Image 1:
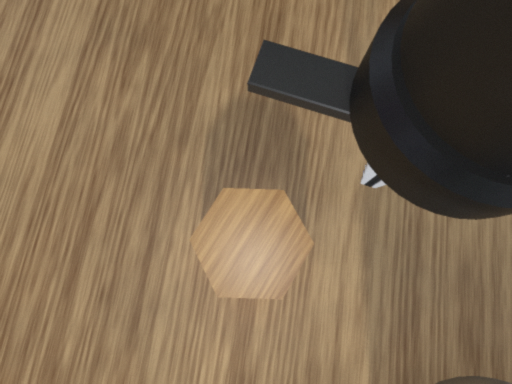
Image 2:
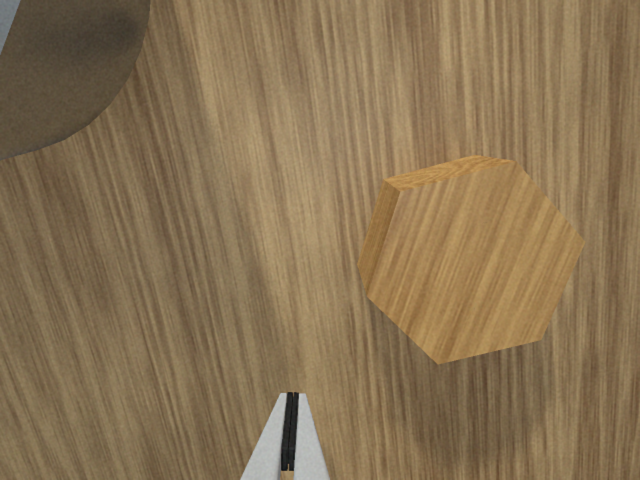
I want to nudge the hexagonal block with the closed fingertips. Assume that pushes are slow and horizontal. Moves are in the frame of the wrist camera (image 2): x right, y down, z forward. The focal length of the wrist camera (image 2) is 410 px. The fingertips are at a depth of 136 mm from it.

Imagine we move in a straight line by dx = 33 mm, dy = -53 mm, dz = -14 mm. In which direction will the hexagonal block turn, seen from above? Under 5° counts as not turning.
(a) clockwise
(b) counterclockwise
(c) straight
a

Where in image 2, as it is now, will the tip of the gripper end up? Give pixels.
(399, 242)

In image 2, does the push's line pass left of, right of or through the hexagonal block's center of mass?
Left of it

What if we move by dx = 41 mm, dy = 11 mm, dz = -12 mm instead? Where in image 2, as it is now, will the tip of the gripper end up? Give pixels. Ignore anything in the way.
(424, 455)
